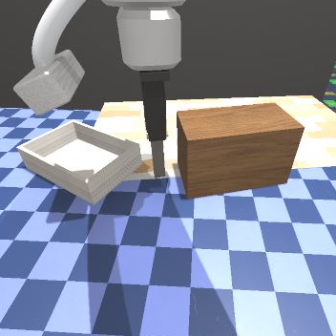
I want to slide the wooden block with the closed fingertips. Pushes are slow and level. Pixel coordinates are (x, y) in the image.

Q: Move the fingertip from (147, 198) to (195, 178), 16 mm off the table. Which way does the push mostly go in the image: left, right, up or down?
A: right

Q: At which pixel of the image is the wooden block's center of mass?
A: (233, 148)

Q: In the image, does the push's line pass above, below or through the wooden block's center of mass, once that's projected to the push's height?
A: Through it

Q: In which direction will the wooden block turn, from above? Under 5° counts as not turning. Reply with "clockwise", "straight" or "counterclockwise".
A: straight
